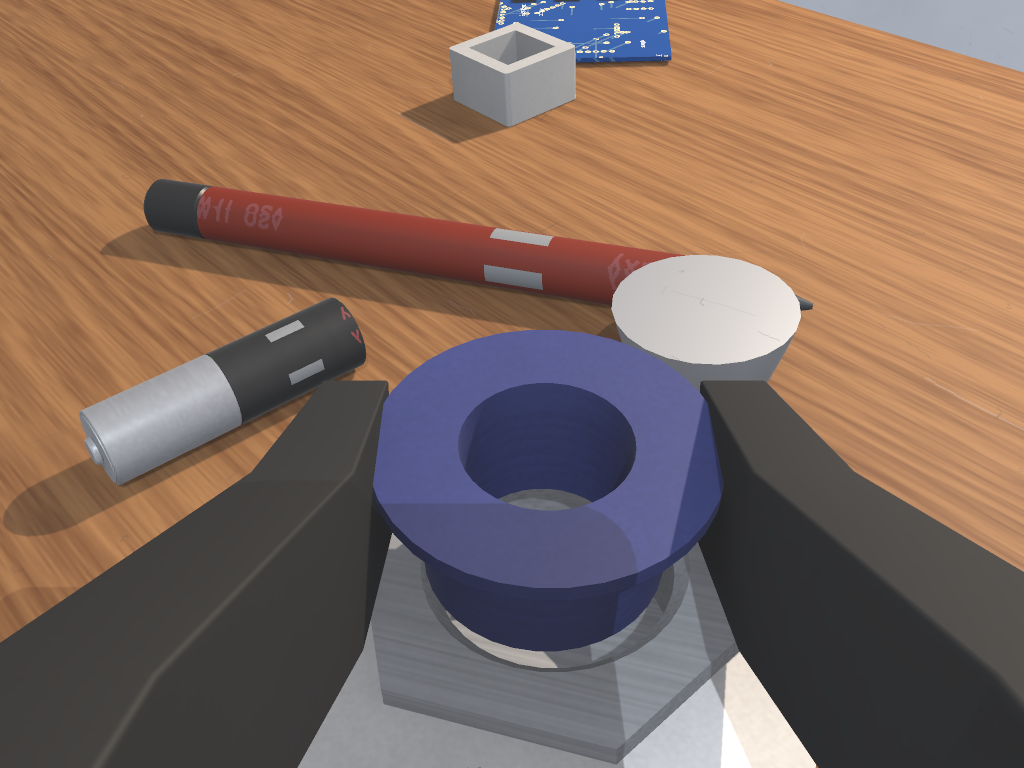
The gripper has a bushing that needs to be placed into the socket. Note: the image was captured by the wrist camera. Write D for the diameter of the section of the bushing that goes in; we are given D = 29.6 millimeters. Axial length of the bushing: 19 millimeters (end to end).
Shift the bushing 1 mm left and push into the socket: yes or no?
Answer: No. That move goes the wrong way. Tilt the bushing's tail end 3 degrees left and 2 degrees away from the camera, pivoting on its bottom. Shift the bushing 1 mm right. Then guide it straight in.
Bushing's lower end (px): (543, 548)
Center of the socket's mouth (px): (554, 558)
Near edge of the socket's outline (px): (559, 658)
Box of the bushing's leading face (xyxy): [424, 462, 663, 650]
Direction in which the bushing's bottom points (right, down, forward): [0.00, 0.74, 0.67]
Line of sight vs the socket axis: 41 degrees
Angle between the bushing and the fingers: 65 degrees
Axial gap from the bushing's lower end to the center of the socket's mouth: 2 mm
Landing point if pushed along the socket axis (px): (544, 559)
